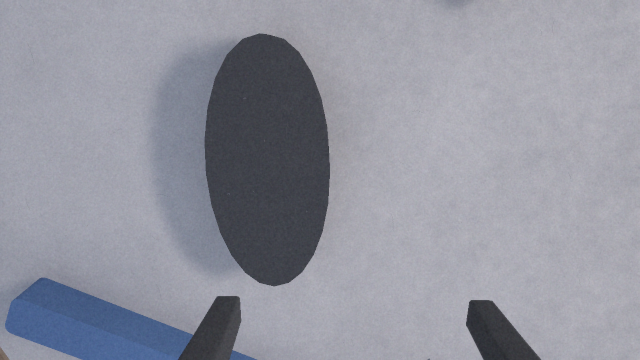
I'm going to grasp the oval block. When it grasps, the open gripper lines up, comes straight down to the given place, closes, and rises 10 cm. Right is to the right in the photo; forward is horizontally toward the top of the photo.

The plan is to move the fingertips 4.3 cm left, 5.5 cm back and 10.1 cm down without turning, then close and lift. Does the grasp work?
No.

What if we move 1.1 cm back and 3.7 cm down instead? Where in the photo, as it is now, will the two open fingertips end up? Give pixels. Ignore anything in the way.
(260, 274) and (433, 277)

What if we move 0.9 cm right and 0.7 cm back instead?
(271, 329) and (494, 332)

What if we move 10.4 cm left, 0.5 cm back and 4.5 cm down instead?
(16, 251) and (182, 253)

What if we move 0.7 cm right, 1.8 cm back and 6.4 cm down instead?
(285, 257) and (433, 259)

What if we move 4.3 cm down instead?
(261, 243) and (432, 246)

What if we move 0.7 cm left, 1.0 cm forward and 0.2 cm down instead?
(217, 276) and (445, 280)

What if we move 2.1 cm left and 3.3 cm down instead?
(202, 256) and (384, 259)
